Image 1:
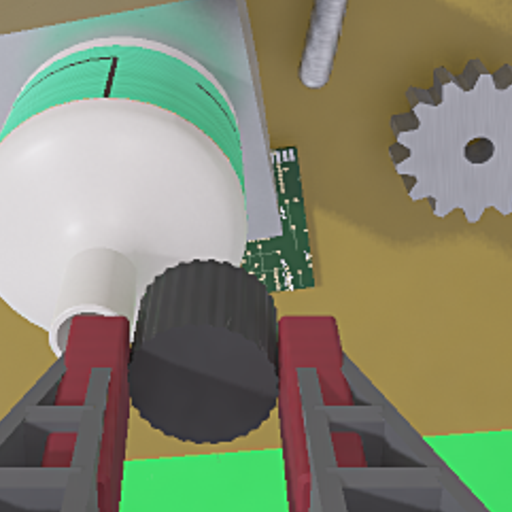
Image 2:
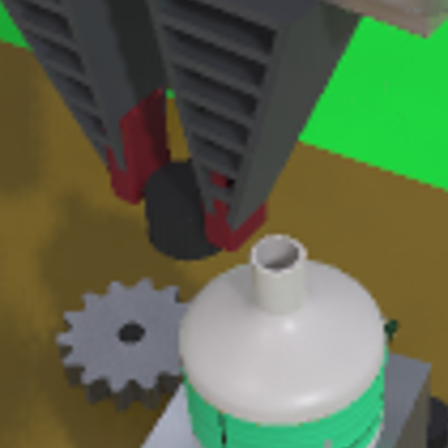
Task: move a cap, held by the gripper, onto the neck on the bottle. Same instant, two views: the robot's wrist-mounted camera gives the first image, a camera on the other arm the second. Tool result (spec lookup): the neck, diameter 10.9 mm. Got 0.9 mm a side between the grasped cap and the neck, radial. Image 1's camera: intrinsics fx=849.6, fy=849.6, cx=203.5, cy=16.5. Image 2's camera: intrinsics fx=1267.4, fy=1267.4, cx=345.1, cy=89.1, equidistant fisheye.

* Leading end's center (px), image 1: (208, 316)
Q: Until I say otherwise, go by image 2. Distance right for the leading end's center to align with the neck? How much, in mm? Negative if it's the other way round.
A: 16.7
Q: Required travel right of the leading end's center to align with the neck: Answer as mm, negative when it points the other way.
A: 16.7
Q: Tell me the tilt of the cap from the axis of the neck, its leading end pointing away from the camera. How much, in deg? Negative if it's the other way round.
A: 2
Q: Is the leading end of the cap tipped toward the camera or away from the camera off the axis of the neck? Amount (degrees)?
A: 2° away
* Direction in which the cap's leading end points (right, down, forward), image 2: [-0.05, 0.77, 0.64]
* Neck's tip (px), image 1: (90, 339)
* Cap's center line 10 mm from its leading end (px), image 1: (202, 377)
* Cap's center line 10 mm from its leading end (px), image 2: (188, 193)
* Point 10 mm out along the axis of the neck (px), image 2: (275, 217)
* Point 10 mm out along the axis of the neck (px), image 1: (79, 398)
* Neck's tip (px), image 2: (277, 254)
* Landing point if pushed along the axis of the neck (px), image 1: (207, 292)
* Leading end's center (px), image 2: (190, 229)
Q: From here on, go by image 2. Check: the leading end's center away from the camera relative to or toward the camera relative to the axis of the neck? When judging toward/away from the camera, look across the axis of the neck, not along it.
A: Away
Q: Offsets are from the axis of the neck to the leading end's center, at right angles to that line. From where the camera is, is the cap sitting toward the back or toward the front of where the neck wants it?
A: back
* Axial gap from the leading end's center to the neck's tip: 4.6 mm
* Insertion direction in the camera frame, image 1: [0.00, -0.35, 0.94]
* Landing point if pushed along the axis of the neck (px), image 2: (192, 246)
